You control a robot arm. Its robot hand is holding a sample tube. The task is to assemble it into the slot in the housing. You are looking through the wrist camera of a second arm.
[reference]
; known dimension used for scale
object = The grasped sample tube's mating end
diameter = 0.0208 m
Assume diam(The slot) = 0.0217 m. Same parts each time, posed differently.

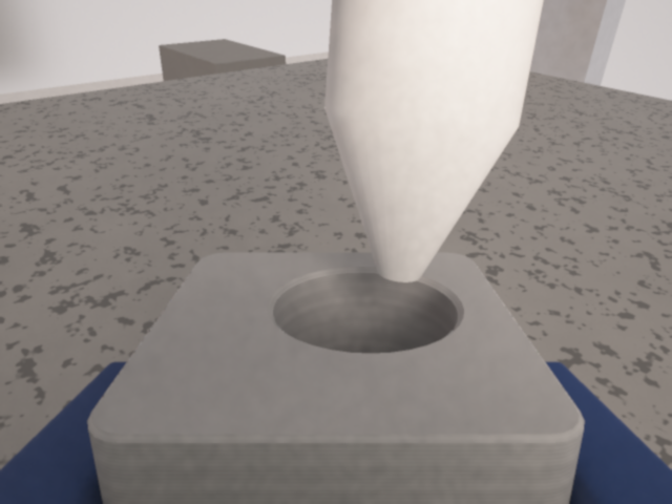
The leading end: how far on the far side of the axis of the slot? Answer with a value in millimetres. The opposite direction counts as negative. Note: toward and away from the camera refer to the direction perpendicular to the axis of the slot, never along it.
+3.0

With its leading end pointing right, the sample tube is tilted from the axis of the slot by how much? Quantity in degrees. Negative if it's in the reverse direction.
-4
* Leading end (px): (399,273)
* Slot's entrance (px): (364,302)
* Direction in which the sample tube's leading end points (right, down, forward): [-0.08, 0.94, 0.34]

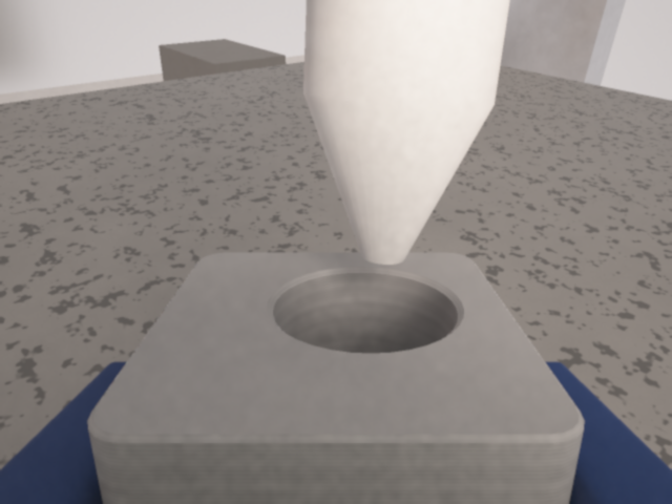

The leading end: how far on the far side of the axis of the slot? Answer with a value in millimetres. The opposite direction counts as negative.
+3.8

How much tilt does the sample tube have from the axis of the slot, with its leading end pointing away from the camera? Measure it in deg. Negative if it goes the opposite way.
-1

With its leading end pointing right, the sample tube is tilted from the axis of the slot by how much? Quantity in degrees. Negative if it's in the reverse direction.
-3
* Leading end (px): (383,257)
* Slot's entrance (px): (364,302)
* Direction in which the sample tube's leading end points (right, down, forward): [-0.05, 0.94, 0.33]

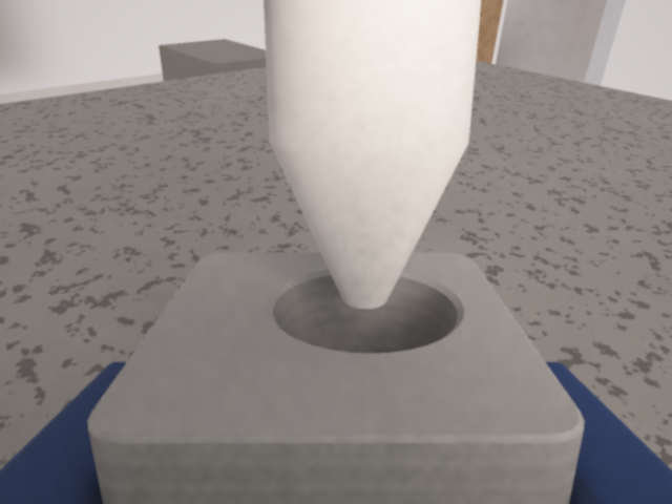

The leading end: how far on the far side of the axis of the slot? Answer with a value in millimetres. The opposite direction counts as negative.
0.0

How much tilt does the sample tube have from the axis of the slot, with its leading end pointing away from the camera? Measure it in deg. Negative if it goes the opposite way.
0

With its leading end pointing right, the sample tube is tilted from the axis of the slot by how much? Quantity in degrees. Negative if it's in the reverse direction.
0
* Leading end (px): (364,299)
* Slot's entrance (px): (364,302)
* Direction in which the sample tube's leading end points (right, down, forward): [0.00, 0.94, 0.34]

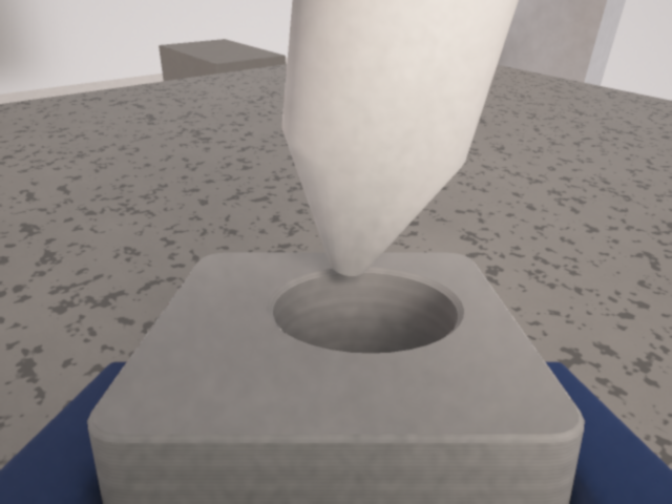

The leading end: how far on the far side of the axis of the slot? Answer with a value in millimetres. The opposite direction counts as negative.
+8.7

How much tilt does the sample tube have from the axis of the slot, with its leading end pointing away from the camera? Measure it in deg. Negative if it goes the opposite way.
+17

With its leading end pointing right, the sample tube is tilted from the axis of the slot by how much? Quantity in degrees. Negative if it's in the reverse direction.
-9
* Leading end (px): (348,263)
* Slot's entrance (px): (364,302)
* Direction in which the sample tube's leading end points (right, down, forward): [-0.14, 0.79, 0.60]

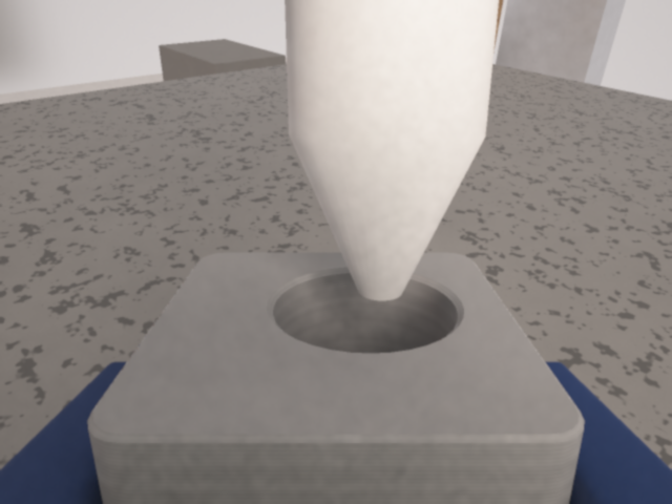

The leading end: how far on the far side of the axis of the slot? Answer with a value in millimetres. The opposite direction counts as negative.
+1.2

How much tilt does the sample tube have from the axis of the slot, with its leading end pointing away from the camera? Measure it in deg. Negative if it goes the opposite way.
0

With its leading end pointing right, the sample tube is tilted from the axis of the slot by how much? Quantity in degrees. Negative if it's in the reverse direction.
0
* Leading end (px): (380,291)
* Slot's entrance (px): (364,302)
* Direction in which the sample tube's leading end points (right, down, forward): [0.00, 0.94, 0.34]

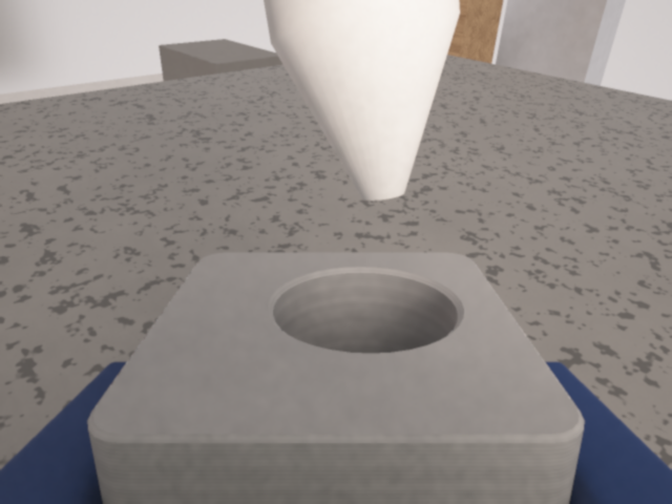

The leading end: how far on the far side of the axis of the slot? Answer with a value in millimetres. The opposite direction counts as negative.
+5.8

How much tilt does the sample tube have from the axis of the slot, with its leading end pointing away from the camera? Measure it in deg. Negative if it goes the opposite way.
-2

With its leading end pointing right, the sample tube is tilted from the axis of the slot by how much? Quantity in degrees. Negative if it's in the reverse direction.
+8
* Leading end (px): (383,195)
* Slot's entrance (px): (364,302)
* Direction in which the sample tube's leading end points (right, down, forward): [0.14, 0.95, 0.29]

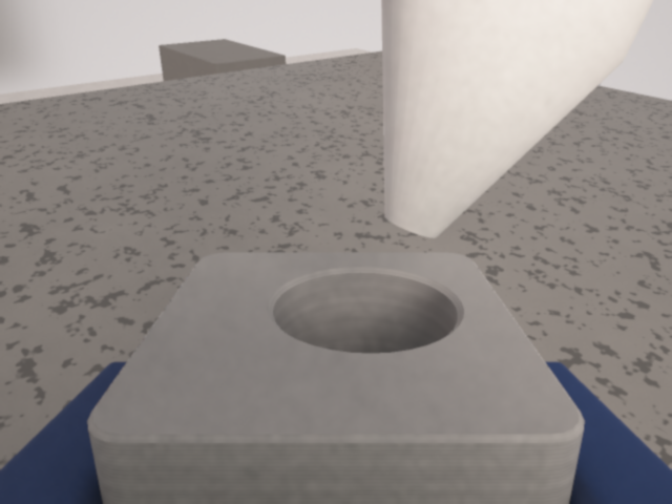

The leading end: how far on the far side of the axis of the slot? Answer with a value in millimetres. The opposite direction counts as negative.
-8.8

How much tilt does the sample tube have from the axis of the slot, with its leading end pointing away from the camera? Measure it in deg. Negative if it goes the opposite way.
-5

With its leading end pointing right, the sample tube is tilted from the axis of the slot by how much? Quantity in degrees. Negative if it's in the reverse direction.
-20
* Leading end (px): (410,226)
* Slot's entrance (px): (364,302)
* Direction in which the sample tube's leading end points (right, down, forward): [-0.34, 0.90, 0.27]

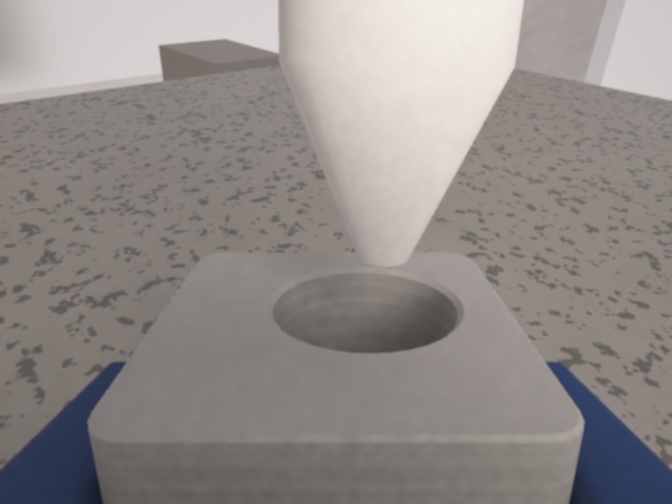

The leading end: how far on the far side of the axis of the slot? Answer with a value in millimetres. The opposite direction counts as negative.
-5.6

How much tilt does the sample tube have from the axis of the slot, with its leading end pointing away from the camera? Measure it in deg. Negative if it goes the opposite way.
0

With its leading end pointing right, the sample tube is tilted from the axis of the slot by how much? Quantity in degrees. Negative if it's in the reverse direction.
-1
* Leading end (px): (382,257)
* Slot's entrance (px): (364,302)
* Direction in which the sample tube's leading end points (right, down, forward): [-0.02, 0.94, 0.34]
